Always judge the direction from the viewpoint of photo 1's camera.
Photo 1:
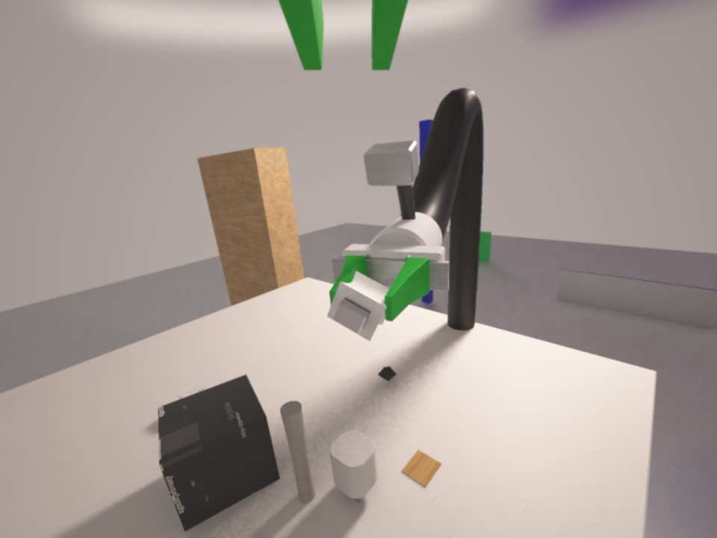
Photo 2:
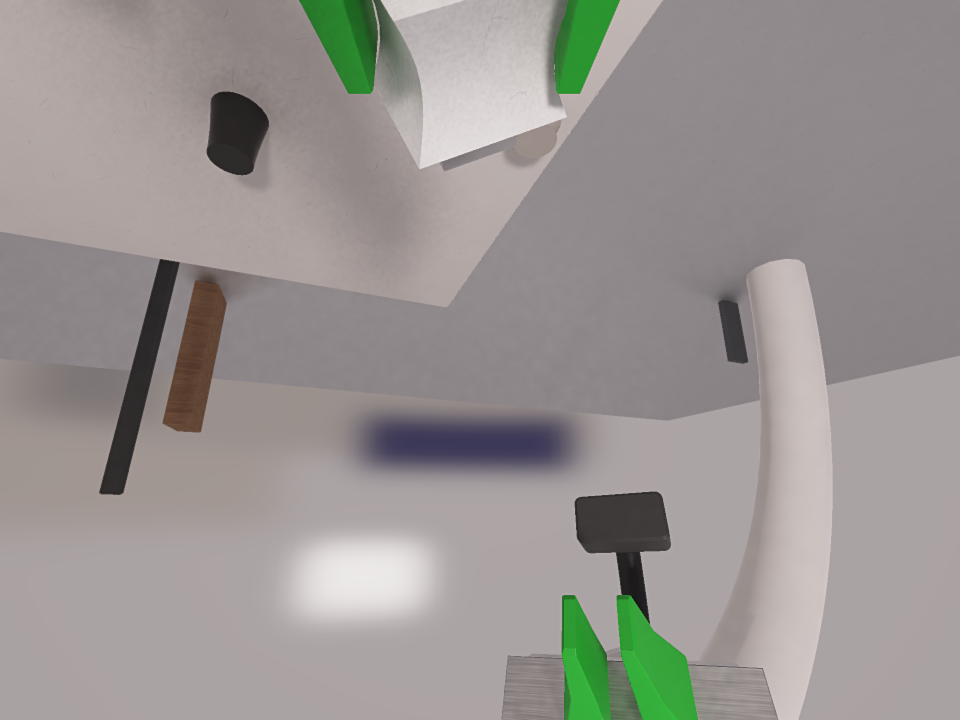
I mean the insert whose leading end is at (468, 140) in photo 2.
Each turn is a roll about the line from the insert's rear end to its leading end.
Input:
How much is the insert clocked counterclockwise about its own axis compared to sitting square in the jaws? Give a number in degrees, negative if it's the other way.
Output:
-25
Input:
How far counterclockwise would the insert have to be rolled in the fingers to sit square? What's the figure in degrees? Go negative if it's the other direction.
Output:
25
